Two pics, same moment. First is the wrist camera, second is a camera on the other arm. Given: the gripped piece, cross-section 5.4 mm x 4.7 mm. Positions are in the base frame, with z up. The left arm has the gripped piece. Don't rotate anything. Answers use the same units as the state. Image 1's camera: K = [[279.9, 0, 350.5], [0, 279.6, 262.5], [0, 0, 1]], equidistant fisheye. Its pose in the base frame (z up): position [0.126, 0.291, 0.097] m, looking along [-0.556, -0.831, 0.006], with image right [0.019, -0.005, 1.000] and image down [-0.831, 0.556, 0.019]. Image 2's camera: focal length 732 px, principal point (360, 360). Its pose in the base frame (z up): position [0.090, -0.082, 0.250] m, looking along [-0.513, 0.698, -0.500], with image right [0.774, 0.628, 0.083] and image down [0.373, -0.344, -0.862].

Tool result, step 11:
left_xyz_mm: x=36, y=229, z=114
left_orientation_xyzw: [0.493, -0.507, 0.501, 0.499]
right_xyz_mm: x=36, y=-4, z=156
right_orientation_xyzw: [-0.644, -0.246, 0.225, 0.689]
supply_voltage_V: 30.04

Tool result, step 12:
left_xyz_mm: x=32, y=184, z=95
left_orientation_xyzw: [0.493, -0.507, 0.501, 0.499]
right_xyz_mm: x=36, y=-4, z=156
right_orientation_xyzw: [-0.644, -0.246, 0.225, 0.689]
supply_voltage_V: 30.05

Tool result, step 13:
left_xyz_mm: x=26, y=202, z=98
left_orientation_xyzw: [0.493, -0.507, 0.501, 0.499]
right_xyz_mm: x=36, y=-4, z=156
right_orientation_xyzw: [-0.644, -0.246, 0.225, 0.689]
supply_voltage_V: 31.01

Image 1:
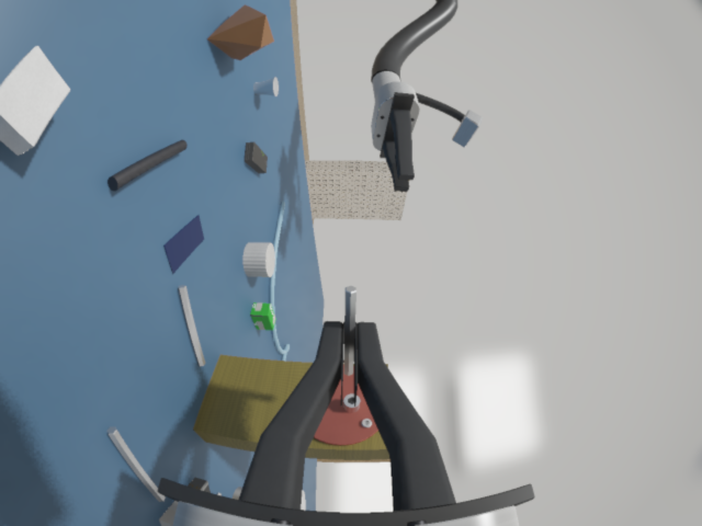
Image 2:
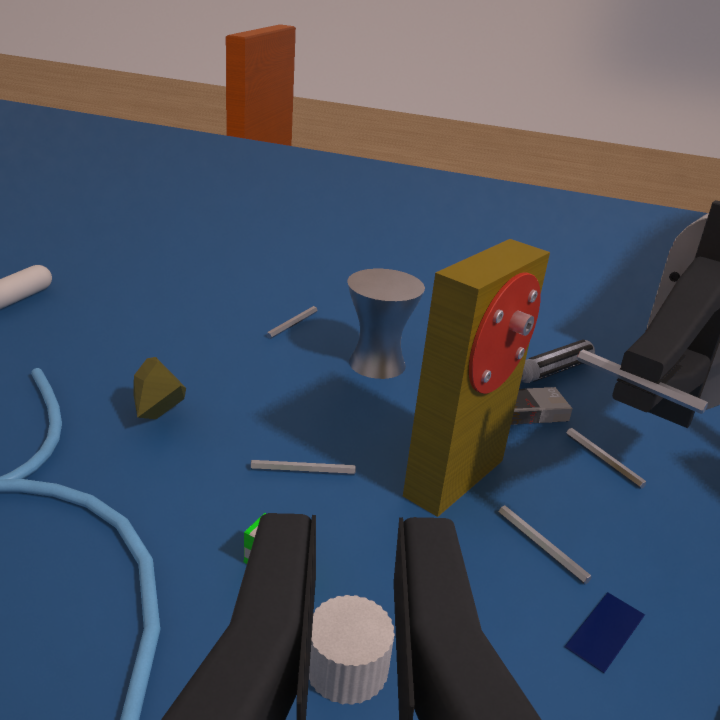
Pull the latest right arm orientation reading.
[-0.644, -0.246, 0.225, 0.689]

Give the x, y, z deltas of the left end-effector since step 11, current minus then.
x=-10, y=-27, z=-16
